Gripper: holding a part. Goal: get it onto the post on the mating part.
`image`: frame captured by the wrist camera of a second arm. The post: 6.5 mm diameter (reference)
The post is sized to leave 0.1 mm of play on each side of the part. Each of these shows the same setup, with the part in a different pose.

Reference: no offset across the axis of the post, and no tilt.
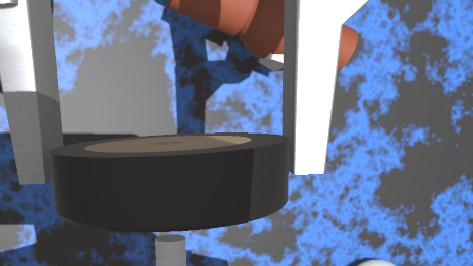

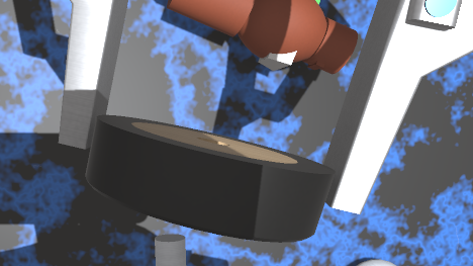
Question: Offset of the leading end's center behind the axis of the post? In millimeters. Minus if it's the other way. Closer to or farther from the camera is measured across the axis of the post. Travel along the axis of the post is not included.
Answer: -0.1

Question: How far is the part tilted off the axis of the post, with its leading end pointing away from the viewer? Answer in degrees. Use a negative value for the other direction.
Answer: +1

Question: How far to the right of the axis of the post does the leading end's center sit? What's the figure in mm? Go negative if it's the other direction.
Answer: +5.9
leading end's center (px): (197, 201)

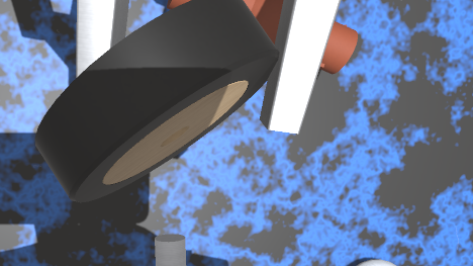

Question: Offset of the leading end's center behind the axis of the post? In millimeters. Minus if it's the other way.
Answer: -4.1

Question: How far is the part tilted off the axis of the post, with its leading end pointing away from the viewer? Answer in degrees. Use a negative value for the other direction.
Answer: -16

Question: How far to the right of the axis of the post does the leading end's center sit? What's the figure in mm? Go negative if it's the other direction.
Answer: +1.7
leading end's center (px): (174, 136)

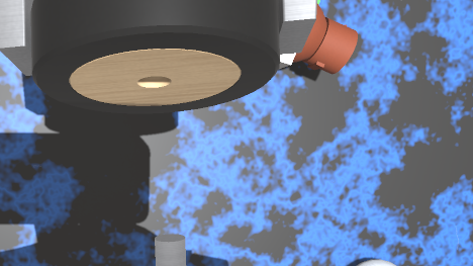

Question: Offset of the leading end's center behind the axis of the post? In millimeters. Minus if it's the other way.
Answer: -0.3

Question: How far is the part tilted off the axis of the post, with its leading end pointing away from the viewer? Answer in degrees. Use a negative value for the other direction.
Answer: -17

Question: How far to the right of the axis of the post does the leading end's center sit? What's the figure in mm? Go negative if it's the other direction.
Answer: -1.9
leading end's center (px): (154, 82)

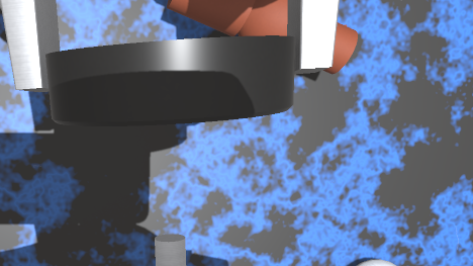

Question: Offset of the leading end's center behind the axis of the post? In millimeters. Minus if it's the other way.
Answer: +1.3

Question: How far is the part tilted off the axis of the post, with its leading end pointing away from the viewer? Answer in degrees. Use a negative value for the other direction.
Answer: +2

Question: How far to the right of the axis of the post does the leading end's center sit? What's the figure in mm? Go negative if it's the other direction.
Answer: +0.9
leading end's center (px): (169, 114)

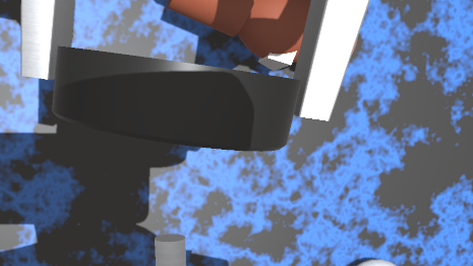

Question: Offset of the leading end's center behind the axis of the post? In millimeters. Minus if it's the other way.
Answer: +2.0

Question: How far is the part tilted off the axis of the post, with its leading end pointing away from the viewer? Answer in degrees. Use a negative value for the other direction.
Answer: +3

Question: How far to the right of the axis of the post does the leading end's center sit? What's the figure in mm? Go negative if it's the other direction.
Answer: +0.3
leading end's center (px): (167, 127)

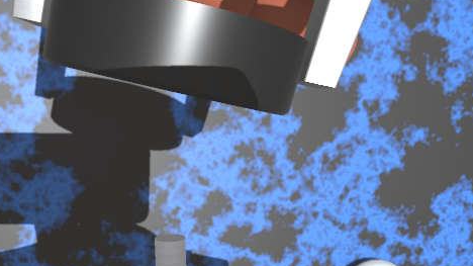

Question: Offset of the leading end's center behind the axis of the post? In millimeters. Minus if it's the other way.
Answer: -2.5

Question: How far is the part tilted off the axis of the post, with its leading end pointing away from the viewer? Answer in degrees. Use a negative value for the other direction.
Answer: +1

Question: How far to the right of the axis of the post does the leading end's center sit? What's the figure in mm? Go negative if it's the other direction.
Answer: -0.1
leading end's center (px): (163, 88)

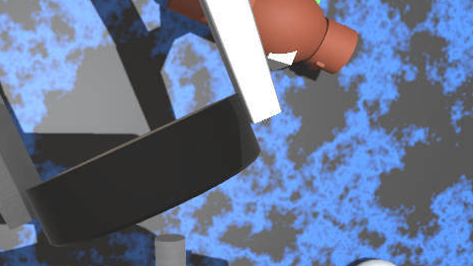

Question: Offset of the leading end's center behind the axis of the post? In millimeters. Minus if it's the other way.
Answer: +1.5

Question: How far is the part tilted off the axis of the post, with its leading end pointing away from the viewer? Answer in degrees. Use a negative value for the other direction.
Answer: -3

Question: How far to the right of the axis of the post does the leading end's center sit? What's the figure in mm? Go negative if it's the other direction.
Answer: -3.1
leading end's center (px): (153, 197)
